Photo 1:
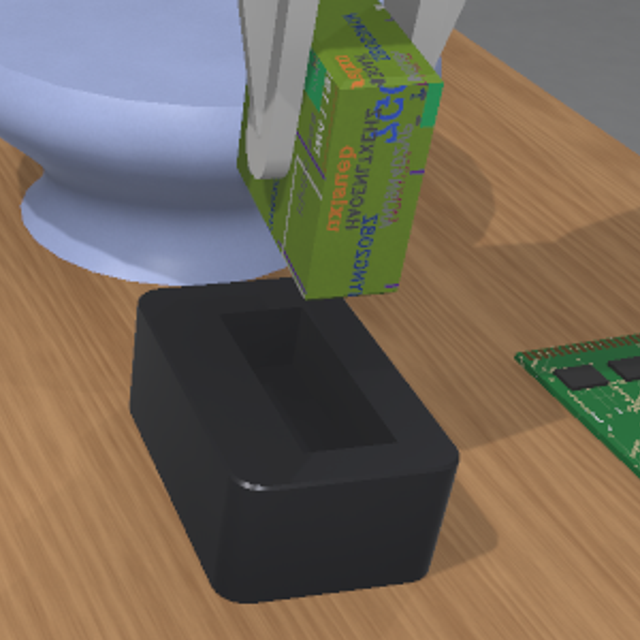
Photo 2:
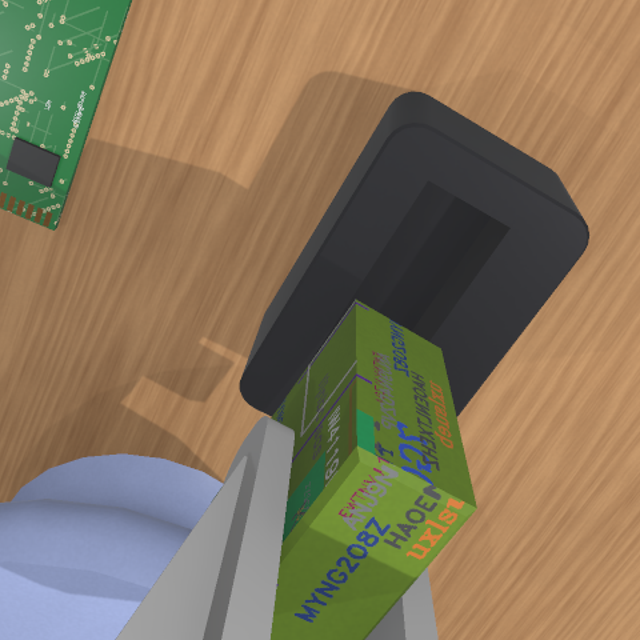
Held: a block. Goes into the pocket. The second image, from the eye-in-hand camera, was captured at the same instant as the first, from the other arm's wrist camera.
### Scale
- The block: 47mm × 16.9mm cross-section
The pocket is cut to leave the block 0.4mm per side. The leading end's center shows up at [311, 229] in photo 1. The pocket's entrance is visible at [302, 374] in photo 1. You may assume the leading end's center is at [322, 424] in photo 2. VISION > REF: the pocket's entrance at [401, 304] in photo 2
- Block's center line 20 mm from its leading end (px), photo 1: [327, 130]
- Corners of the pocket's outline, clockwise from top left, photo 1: [218, 314], [302, 306], [398, 442], [303, 453]
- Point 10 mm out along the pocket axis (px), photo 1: [310, 327]
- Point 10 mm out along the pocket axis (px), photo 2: [401, 331]
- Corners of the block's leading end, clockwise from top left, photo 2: [357, 304], [432, 347], [292, 530], [220, 496]
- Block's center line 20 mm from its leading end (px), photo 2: [317, 503]
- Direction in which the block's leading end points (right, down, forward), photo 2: [-0.06, -0.36, 0.93]
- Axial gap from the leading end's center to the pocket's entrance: 20.2 mm
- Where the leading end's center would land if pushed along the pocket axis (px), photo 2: [333, 360]
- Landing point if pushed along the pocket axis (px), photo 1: [295, 323]

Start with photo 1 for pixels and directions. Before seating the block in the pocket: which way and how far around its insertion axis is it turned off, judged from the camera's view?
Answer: clockwise 3.3°

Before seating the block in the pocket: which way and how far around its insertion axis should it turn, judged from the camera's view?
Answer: counterclockwise 3.3°

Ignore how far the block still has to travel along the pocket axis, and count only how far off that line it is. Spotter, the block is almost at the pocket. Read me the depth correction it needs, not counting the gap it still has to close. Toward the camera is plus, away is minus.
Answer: +18.2 mm

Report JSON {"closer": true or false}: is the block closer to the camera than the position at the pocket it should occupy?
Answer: {"closer": false}

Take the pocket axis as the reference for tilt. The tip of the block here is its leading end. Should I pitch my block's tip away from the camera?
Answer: No.

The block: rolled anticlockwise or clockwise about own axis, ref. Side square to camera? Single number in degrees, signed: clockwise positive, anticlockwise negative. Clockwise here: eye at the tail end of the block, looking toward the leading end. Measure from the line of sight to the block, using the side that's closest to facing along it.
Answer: -21.8

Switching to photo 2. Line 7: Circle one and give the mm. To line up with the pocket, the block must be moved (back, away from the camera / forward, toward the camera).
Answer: Forward, toward the camera, 13.9 mm

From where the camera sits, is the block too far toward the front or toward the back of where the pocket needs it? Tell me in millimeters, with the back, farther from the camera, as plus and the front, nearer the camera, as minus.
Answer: +13.9 mm

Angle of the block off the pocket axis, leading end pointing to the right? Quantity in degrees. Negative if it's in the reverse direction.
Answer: -3.6

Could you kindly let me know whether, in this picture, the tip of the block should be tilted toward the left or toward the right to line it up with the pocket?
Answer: The tip should be tilted toward the right.
